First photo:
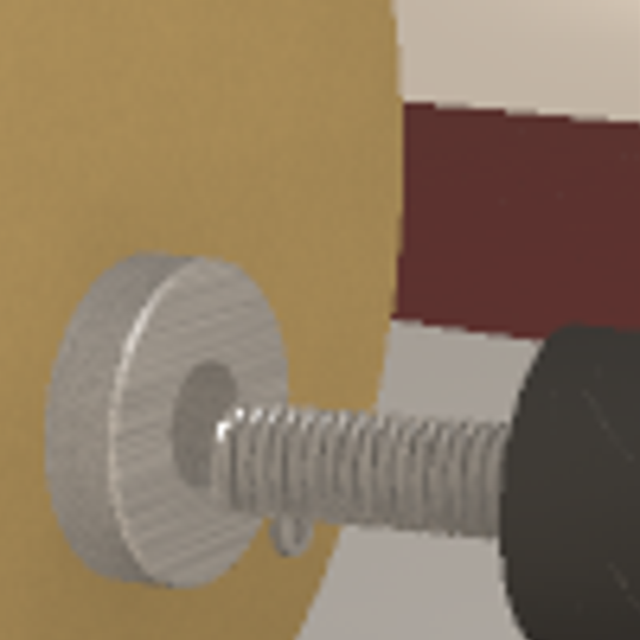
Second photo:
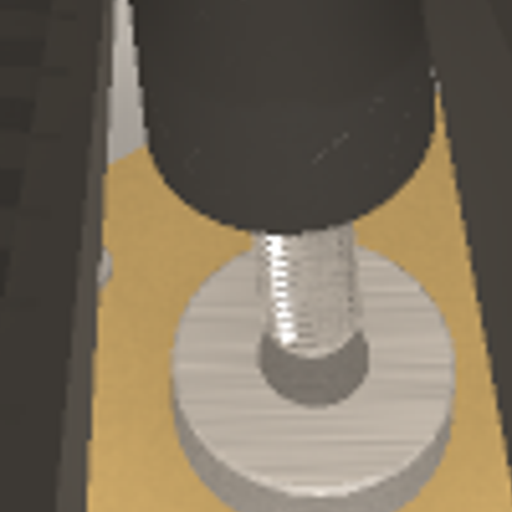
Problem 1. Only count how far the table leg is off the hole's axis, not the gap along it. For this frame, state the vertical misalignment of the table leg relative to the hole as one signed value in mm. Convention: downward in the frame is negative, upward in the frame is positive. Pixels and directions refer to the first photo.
-1.9 mm
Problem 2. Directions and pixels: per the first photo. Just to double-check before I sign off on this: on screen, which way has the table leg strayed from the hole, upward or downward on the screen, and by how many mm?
Downward, 1.9 mm
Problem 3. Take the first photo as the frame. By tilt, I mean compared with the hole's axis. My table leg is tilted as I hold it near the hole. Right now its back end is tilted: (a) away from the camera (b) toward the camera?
a
